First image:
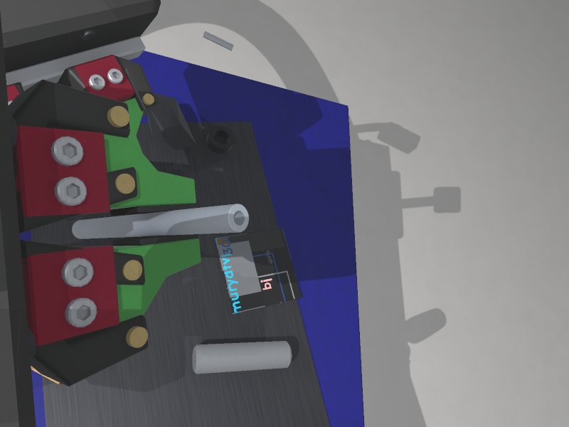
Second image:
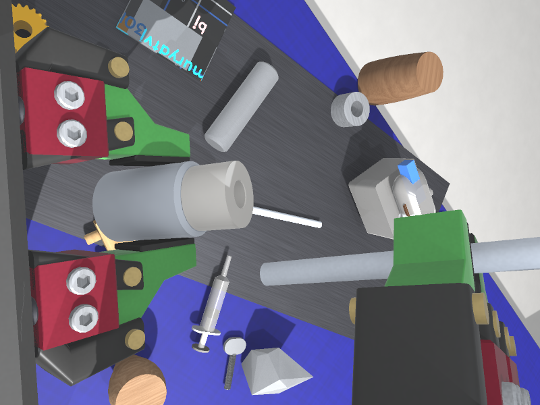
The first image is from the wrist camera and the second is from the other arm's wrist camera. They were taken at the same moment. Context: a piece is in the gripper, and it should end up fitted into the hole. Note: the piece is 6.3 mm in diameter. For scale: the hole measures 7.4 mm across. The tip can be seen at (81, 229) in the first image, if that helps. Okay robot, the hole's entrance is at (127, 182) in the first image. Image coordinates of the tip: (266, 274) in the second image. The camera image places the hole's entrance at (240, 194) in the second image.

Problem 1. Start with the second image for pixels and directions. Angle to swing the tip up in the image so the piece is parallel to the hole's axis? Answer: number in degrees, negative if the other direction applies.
4
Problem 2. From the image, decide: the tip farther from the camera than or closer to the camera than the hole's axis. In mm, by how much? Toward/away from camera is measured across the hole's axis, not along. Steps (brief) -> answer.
The second image: tip at (266, 274), hole at (240, 194)
The first image: tip at (81, 229), hole at (127, 182)
Let g be the gap along the axis, d the offset away from the second image's camera, and s the offset downward in the second image
s ≈ 22.1 mm
In the second image it looks 4.9 mm out along the axis: 0.91 g + 0.41 d - 0.05 s = 4.9
In the first image it looks 18.3 mm across the axis (down is positive): 0.85 d + 0.52 s = 18.3
Solving: g = 3.0 mm, d = 8.0 mm
Final answer: 8.0 mm farther
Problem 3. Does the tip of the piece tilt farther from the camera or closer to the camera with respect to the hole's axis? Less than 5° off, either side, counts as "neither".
Farther
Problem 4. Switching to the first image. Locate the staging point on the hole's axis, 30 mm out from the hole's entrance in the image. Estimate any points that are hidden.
(177, 192)
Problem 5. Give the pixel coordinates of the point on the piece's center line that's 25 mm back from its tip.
(120, 226)
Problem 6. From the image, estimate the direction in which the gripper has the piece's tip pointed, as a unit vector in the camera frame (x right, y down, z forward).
[-0.76, 0.06, 0.65]
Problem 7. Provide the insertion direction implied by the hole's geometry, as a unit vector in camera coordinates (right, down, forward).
[-0.77, -0.15, 0.62]
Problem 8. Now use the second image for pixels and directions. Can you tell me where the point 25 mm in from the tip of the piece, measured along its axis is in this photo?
(351, 267)
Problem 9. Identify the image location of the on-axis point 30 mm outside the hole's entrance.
(353, 182)
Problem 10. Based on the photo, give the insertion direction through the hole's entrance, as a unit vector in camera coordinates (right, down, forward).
[-0.93, 0.08, 0.35]
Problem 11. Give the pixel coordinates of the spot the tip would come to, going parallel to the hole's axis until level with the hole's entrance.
(256, 274)
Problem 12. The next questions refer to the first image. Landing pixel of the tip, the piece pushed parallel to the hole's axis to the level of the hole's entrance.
(77, 227)
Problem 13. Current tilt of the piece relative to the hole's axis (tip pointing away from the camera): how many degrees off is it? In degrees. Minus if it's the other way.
4
